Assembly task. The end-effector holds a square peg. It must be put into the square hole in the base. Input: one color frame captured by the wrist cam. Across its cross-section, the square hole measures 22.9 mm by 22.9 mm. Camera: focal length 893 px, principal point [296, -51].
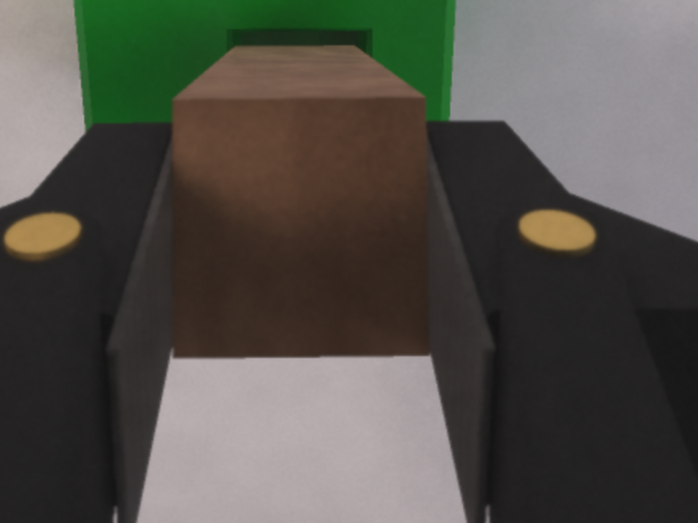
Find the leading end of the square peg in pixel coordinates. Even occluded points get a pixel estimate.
[295, 106]
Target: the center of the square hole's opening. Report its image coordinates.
[299, 94]
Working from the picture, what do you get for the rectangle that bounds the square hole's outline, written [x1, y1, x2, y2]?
[232, 33, 367, 152]
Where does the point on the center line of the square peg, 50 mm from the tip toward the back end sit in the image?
[297, 158]
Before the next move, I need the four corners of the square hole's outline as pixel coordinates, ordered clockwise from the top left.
[232, 33], [367, 33], [364, 151], [235, 152]
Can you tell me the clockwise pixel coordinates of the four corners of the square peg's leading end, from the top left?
[234, 46], [354, 45], [355, 166], [235, 167]
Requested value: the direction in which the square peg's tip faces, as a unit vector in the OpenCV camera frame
[-0.01, 0.06, 1.00]
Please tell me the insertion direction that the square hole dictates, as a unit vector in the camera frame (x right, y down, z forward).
[0.00, -0.31, 0.95]
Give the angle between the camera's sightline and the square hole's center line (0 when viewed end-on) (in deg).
28°
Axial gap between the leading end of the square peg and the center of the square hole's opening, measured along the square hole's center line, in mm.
4.0 mm
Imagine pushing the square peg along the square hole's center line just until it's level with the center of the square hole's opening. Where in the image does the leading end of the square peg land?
[295, 95]
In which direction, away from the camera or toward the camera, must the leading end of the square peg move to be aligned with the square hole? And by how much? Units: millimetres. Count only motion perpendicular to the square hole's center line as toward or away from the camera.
toward, 0.2 mm
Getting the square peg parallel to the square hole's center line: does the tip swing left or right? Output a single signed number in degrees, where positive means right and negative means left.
0
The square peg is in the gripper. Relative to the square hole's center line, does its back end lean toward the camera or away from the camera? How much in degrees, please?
toward, 21°
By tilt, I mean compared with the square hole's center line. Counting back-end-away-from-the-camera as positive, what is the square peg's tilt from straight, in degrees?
-21 degrees
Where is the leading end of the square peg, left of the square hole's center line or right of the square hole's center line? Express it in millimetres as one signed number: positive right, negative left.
-0.8
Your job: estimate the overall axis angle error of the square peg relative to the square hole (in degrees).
21°
